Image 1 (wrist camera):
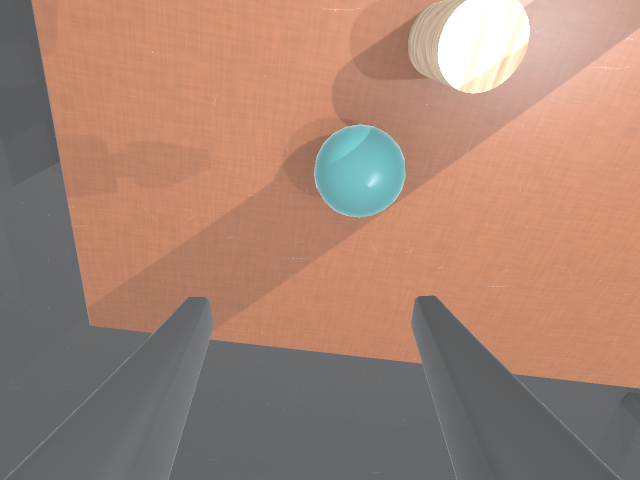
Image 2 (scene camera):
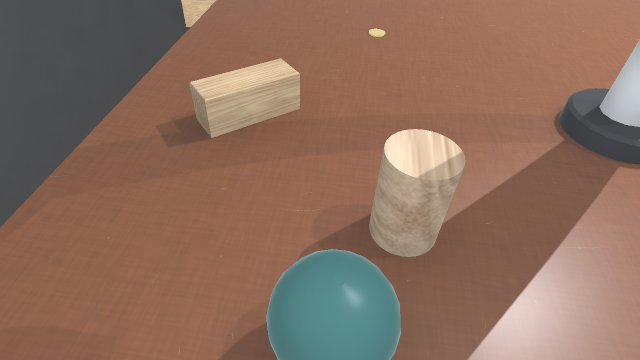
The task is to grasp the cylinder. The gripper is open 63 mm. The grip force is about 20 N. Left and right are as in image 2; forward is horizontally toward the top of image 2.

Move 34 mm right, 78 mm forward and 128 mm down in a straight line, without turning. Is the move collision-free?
No
